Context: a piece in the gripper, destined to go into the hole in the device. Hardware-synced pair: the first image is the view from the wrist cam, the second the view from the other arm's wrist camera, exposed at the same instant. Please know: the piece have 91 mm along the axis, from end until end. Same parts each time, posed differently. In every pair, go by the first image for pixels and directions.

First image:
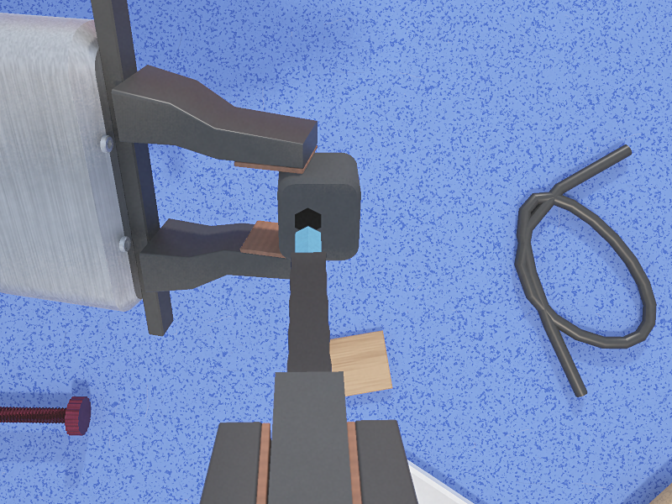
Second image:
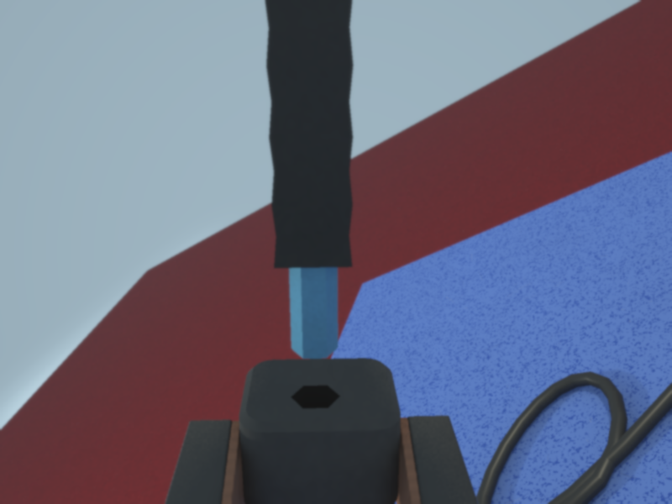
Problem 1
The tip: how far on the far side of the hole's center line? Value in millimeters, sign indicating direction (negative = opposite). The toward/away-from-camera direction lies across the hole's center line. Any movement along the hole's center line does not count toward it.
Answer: 0

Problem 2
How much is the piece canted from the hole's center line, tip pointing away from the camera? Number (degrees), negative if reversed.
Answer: 0

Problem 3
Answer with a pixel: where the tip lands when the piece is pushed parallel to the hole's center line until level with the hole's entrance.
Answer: [308, 221]

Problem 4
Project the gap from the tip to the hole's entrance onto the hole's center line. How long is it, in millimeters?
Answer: 9 mm

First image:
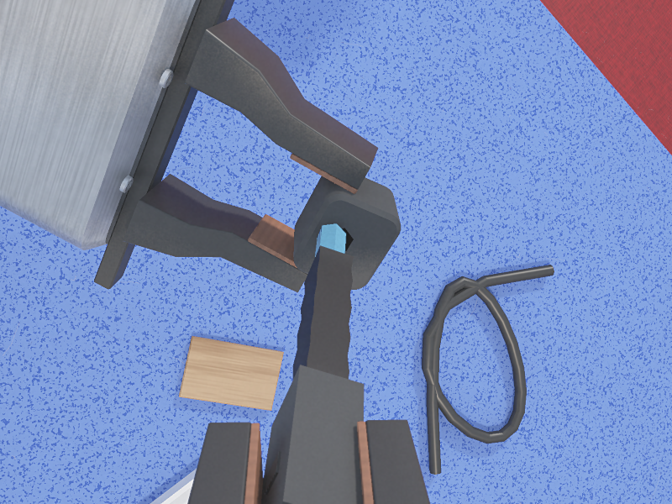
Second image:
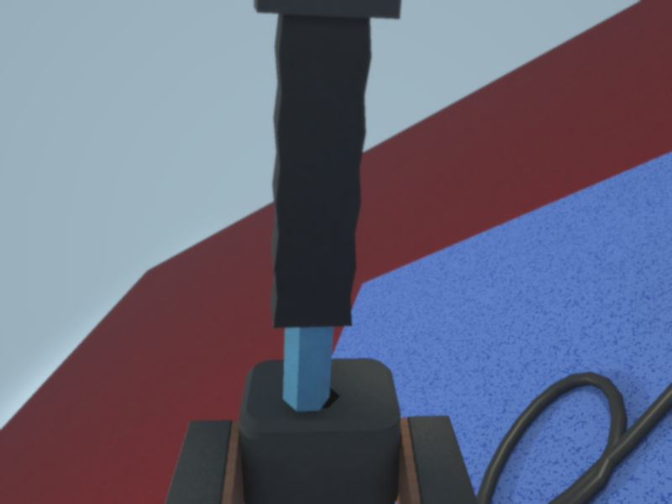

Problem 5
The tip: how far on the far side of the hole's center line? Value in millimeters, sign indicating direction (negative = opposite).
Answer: -3

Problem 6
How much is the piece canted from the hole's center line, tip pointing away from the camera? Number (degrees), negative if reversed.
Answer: -1

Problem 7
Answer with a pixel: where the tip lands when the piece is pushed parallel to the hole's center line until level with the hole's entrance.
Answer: [331, 232]

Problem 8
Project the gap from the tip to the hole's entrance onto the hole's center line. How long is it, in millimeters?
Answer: 1 mm

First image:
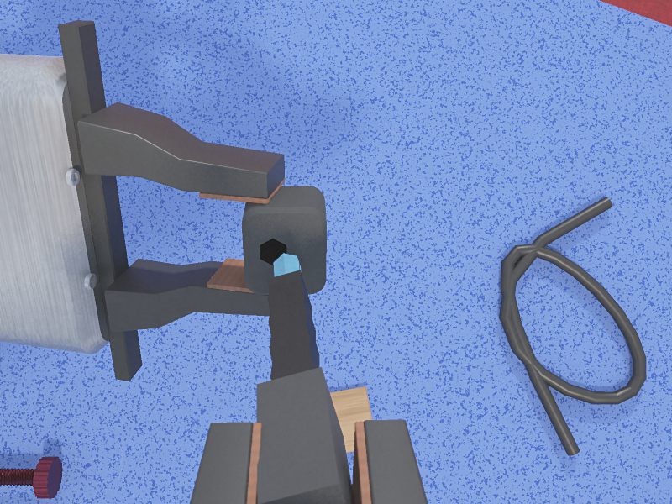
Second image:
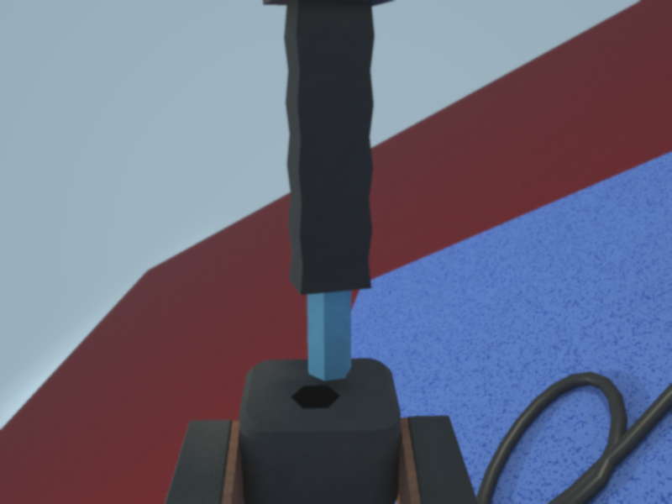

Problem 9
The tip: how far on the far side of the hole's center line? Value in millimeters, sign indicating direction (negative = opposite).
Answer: 2

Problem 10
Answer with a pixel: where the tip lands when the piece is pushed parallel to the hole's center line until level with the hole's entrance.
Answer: [287, 260]

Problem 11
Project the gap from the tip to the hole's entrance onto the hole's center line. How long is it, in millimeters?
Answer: 3 mm

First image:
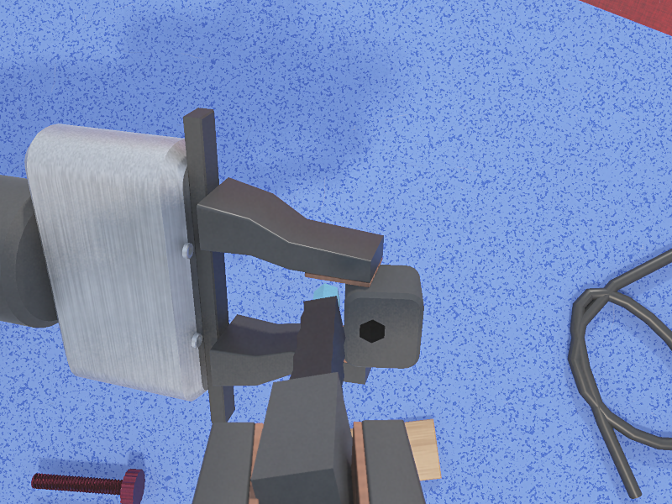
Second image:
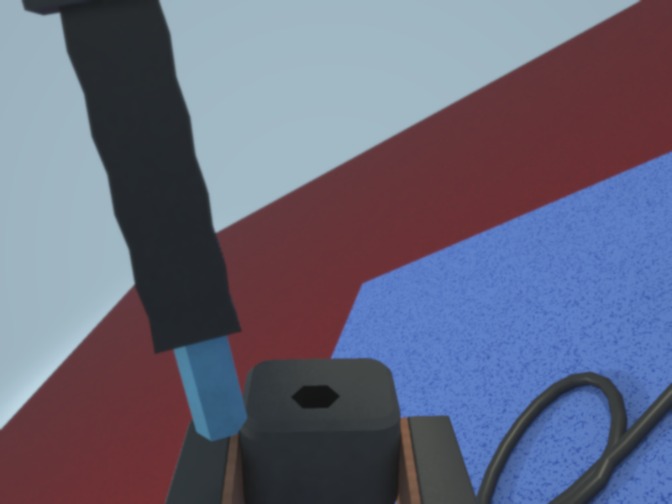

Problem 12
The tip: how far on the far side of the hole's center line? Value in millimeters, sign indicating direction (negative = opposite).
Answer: -14

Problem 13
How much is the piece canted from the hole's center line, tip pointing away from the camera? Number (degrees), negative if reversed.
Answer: 9

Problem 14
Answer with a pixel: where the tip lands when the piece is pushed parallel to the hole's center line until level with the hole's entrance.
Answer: [327, 289]

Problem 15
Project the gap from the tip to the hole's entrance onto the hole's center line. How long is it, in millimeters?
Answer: 3 mm

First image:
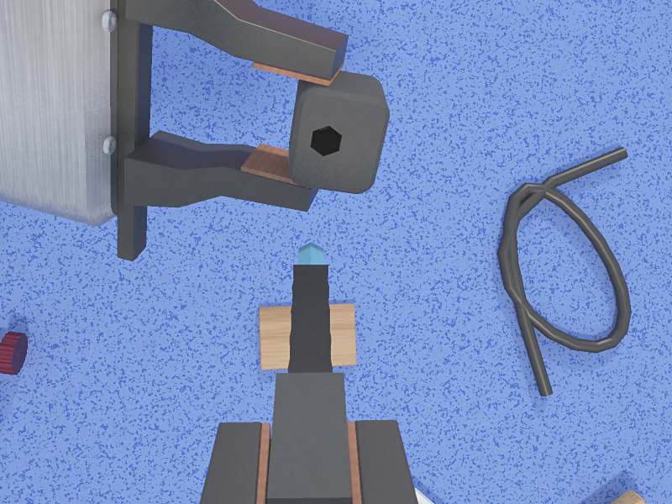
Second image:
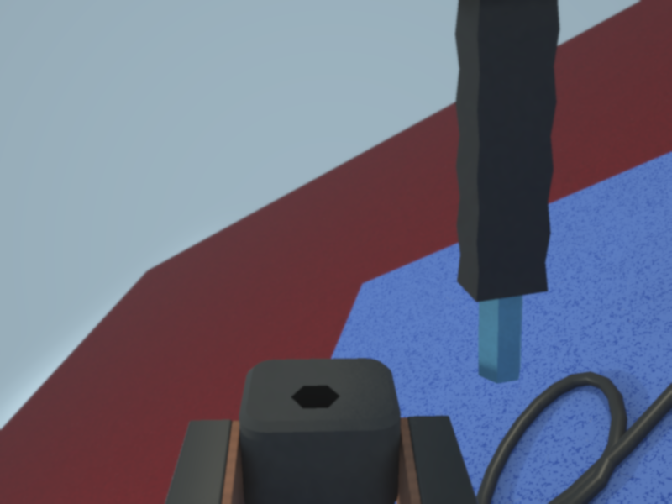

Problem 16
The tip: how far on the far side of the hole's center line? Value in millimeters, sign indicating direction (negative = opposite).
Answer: 32

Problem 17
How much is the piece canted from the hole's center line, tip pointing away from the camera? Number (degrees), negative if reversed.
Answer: 4

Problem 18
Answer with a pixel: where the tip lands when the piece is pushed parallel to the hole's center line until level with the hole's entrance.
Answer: [310, 247]

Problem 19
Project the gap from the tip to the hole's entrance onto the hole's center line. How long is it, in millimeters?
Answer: 3 mm
